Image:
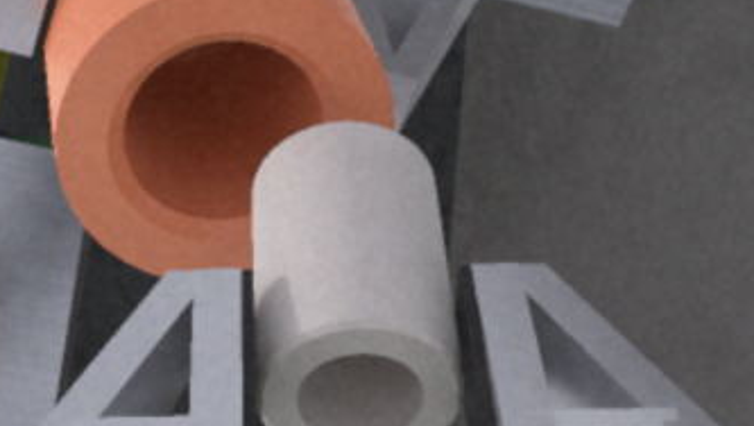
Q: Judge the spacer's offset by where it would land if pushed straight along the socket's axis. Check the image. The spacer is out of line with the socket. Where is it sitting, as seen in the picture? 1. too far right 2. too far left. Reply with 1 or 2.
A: 1
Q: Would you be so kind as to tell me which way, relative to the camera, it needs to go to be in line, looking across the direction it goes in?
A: Toward the camera
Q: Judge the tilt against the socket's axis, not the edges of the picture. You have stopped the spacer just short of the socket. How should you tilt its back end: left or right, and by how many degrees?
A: Right, 9.7°
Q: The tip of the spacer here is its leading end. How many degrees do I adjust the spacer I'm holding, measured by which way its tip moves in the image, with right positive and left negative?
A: -9.7°
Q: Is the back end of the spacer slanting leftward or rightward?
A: It slants leftward.
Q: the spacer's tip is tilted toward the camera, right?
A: yes
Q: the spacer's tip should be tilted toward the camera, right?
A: no
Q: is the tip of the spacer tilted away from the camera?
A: no
